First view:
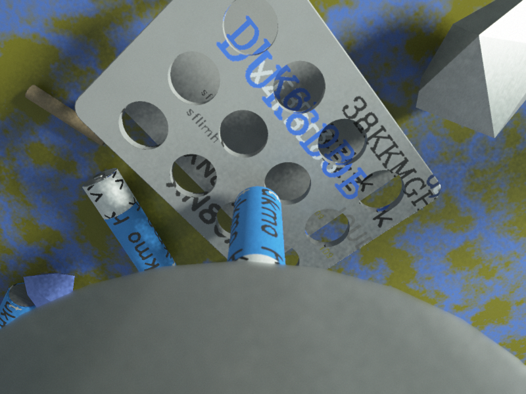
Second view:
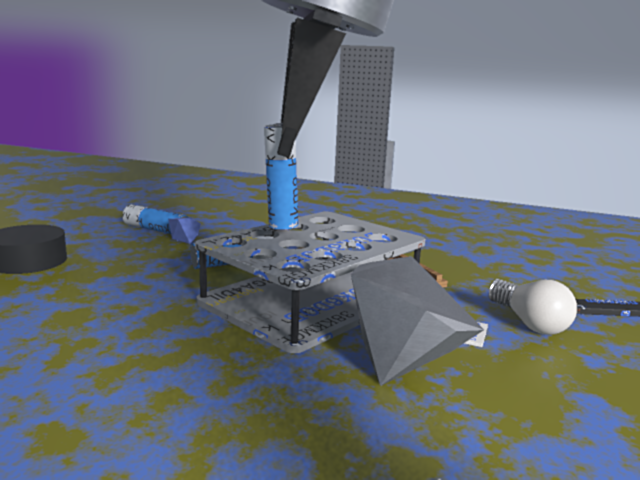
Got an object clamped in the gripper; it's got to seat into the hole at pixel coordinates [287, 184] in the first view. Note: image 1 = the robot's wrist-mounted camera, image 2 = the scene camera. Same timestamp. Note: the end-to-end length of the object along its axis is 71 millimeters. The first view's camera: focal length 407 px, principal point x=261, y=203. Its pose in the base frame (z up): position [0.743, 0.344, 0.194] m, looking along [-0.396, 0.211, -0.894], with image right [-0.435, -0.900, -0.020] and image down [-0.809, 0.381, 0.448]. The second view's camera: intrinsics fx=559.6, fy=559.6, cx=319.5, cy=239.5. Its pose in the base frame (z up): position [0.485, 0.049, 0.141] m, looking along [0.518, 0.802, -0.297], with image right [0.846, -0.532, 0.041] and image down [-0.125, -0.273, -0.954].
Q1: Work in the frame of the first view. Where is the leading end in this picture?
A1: x=257, y=206

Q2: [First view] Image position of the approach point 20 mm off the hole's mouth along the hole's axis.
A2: x=289, y=203

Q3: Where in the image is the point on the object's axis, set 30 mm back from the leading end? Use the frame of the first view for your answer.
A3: x=256, y=246

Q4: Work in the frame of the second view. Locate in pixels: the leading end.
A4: x=283, y=225

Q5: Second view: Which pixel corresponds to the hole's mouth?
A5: x=294, y=244

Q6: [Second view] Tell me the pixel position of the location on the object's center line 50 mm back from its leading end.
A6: x=280, y=155

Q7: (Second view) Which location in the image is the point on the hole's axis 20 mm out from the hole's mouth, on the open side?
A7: x=294, y=216

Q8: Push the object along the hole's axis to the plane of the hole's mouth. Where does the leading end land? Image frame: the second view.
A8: x=283, y=238

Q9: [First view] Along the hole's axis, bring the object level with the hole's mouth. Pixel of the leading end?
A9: x=258, y=197

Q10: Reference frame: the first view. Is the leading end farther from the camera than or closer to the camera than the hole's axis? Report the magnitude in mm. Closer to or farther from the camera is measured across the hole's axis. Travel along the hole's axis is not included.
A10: Farther, 6.5 mm

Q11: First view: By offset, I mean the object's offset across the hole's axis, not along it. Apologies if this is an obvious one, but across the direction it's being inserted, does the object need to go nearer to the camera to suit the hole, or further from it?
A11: nearer

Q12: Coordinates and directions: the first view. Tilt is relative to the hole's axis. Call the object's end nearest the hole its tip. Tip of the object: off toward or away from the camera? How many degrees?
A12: Toward, 4°

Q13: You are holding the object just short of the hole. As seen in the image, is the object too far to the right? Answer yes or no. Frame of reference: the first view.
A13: No

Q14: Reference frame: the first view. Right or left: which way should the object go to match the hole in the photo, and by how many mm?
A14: Right, 13.7 mm

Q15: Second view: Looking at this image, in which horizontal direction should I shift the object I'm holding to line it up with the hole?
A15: To the right.

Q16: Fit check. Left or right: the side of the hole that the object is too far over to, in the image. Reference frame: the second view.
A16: Left
